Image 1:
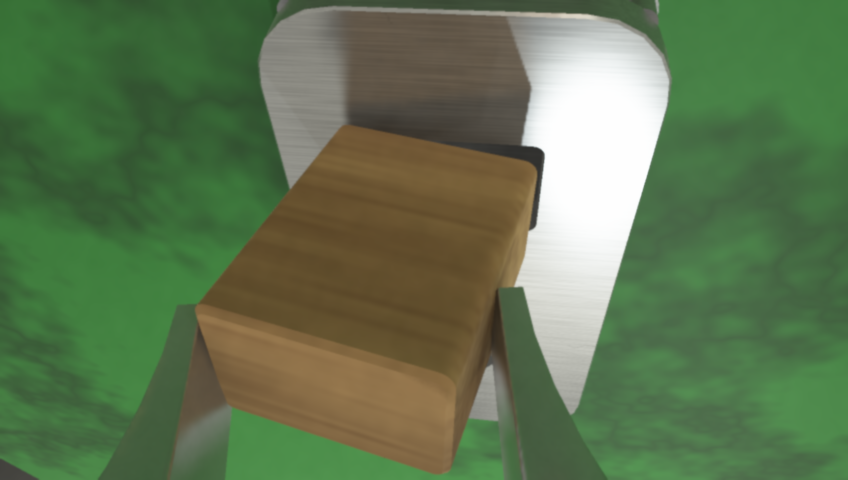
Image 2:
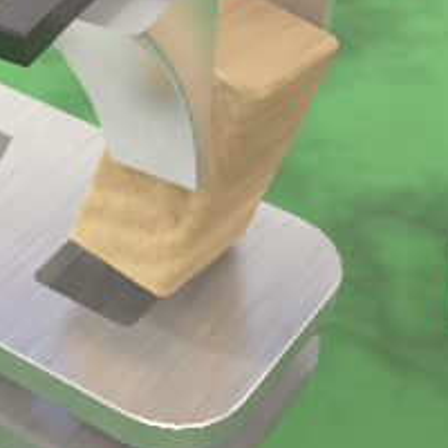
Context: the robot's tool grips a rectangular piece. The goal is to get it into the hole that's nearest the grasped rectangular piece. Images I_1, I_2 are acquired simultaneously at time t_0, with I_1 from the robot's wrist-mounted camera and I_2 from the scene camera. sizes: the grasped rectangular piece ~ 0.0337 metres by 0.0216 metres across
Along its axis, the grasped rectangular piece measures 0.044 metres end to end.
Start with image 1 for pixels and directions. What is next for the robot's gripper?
Swing the rectangular piece's tail end 13° right and 6° farther from the camera, pivoting on its leading end. Move the rectangular piece 1.9 mm right and 4.7 mm farther from the camera. Then slide it straight in.
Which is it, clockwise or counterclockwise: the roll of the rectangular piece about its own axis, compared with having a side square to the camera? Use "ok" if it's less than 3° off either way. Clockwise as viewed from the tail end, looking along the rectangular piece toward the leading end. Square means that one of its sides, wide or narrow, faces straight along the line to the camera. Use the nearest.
counterclockwise
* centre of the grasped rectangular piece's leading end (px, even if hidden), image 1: (434, 192)
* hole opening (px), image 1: (446, 186)
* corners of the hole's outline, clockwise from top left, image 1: (347, 135), (546, 146), (535, 232), (362, 220)
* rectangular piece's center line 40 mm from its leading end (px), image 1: (335, 375)
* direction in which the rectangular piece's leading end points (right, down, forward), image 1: [0.33, -0.64, 0.70]
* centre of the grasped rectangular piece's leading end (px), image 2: (157, 236)
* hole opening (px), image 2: (127, 254)
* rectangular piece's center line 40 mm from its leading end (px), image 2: (240, 53)
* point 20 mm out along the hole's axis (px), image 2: (140, 173)
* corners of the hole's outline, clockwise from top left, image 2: (29, 278), (125, 186), (221, 231), (129, 329)
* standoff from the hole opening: 6.4 mm
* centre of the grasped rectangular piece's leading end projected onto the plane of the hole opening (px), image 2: (153, 261)
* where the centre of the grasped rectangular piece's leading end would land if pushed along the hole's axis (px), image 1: (439, 166)
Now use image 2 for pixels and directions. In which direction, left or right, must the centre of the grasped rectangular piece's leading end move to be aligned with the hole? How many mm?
left, 5.0 mm
